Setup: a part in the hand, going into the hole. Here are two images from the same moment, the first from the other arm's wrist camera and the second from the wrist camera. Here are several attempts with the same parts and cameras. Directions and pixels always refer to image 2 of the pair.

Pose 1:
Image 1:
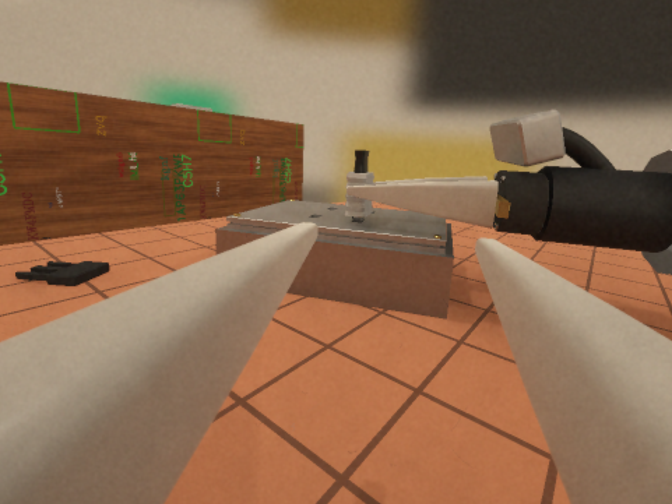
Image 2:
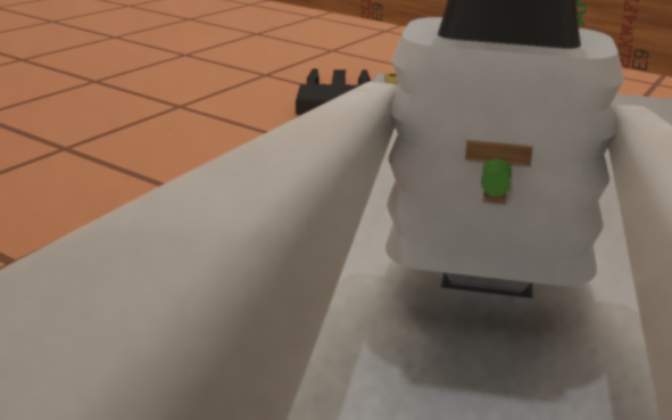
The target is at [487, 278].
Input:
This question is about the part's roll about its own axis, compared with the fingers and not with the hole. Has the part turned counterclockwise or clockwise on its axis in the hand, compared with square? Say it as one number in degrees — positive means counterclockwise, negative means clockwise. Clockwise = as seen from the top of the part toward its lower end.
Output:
0
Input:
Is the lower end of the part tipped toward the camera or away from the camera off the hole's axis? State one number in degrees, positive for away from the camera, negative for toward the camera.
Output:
0
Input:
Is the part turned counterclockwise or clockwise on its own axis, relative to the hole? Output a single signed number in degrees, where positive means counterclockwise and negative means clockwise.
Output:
0
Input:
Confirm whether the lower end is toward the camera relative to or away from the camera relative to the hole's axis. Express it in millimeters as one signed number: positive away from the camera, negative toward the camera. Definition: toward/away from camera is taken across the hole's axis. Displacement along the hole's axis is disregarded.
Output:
0
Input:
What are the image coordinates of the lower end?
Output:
[487, 277]
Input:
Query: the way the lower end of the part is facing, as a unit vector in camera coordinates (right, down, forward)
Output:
[-0.05, 0.95, 0.31]

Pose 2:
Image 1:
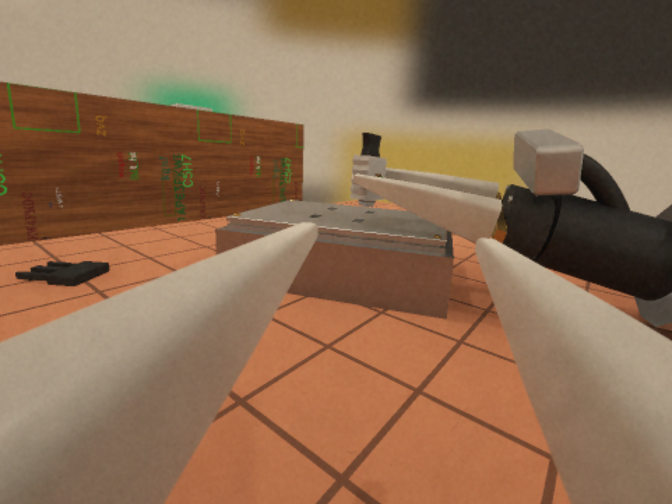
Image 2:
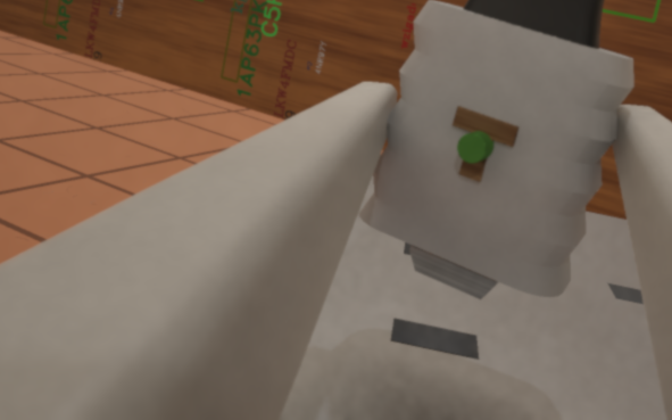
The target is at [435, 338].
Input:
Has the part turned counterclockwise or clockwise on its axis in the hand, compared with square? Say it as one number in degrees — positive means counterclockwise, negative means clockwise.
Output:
-15
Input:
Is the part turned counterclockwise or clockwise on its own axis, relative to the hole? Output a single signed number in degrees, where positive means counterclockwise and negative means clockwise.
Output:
-20
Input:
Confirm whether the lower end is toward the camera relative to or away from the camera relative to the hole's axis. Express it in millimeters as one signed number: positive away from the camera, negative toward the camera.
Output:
-6
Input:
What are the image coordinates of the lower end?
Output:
[453, 279]
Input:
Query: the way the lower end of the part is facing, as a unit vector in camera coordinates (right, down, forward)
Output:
[-0.27, 0.95, 0.13]

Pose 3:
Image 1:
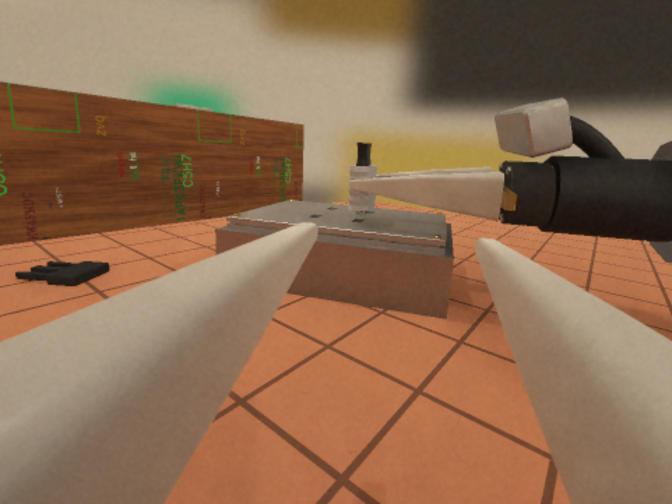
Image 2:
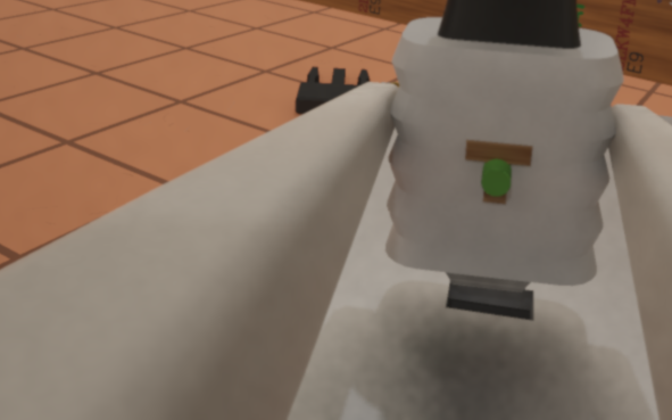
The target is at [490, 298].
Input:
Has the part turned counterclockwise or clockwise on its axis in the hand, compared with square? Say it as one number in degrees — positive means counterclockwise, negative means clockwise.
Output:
0
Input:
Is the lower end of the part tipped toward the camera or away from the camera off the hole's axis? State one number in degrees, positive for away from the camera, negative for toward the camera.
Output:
-1
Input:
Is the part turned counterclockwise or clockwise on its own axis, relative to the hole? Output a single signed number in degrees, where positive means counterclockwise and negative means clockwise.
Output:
0
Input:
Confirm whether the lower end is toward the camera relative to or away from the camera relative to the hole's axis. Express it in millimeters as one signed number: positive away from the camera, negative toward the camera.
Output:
-3
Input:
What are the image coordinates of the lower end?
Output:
[487, 277]
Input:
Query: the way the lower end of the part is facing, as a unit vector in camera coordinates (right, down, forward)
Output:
[-0.05, 0.95, 0.31]

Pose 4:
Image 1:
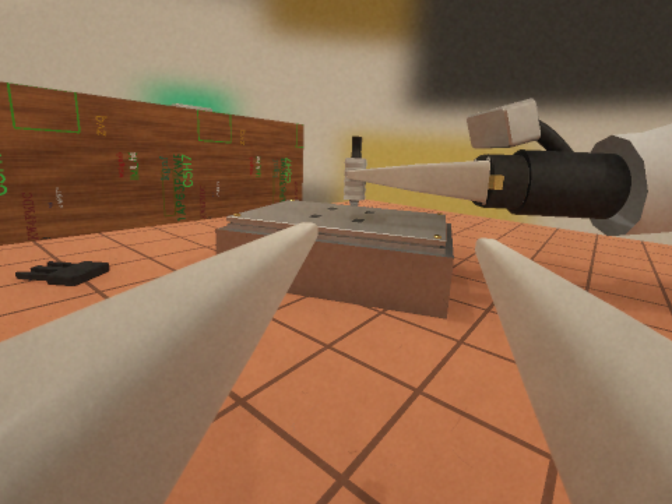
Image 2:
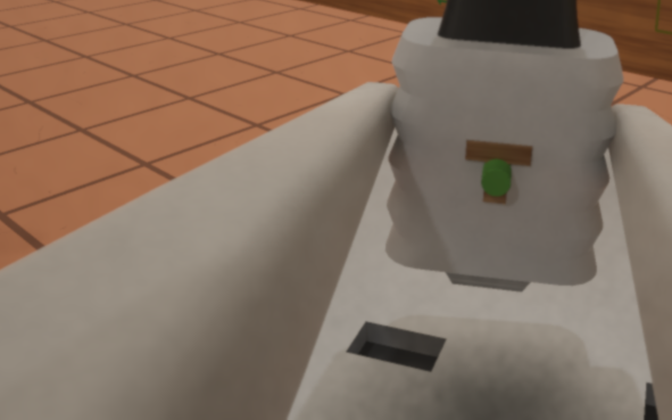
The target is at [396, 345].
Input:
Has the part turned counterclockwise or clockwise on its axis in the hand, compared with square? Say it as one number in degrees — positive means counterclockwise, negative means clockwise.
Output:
0
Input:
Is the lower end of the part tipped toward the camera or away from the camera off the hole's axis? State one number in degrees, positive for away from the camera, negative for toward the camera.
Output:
0
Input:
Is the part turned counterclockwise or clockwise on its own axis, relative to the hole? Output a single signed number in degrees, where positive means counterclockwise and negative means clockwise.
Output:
11
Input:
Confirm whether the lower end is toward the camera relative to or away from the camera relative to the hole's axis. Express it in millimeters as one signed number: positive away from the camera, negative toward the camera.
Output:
3
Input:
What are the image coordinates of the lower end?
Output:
[487, 277]
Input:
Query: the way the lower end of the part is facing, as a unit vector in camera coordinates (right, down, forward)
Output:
[-0.05, 0.95, 0.31]
